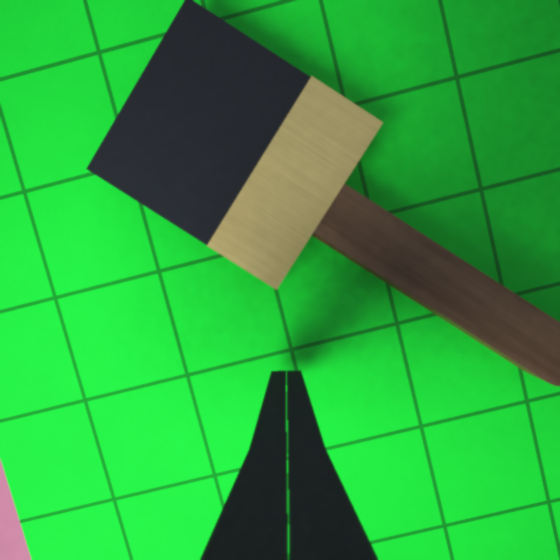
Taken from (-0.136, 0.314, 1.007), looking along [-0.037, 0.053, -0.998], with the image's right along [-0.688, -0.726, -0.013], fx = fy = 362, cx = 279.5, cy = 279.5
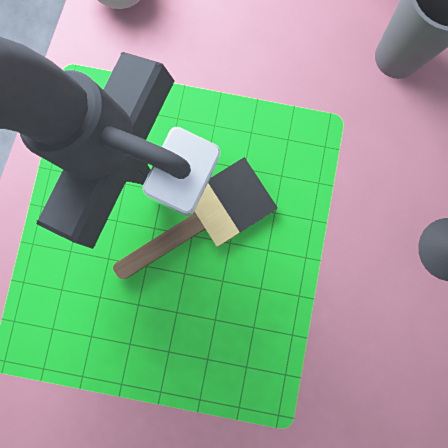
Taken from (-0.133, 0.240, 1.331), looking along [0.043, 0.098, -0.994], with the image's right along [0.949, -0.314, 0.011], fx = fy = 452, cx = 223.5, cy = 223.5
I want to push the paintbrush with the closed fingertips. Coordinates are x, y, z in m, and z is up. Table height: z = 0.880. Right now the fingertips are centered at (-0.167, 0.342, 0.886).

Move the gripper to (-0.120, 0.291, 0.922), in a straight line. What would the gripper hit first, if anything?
Nothing
